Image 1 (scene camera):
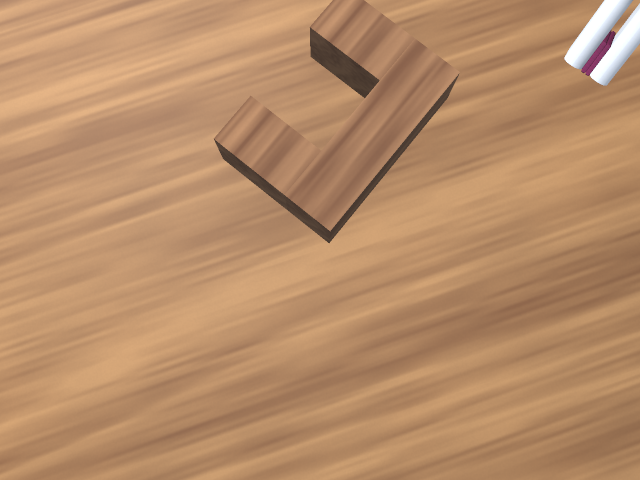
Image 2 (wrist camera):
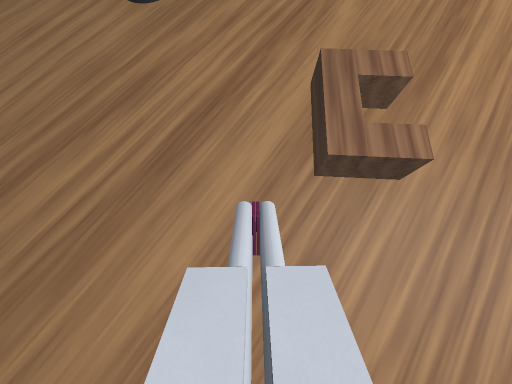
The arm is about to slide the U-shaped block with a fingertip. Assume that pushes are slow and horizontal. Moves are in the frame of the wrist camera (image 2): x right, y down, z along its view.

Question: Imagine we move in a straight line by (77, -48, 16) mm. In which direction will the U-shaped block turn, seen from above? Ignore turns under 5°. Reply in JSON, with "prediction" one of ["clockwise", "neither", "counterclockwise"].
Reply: {"prediction": "counterclockwise"}
